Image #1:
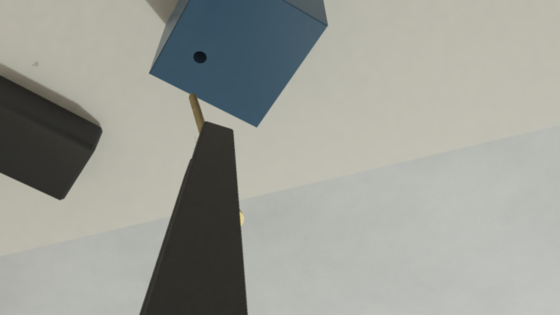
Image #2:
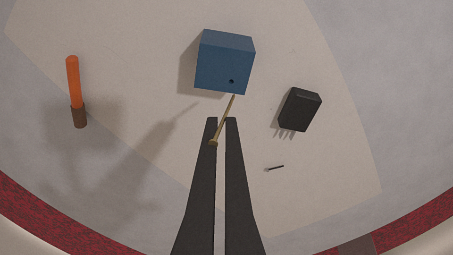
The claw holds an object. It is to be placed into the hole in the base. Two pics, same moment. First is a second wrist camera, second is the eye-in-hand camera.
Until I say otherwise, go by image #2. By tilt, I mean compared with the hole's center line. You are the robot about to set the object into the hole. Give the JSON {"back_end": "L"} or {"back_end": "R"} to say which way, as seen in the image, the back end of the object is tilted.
{"back_end": "L"}
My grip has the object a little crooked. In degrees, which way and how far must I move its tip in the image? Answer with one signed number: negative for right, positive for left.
11°
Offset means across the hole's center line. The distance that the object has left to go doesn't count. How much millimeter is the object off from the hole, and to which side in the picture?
2.0 mm to the right
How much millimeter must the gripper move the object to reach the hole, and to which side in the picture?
2.0 mm to the left
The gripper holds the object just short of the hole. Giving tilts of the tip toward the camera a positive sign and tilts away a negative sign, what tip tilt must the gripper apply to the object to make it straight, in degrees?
+11°
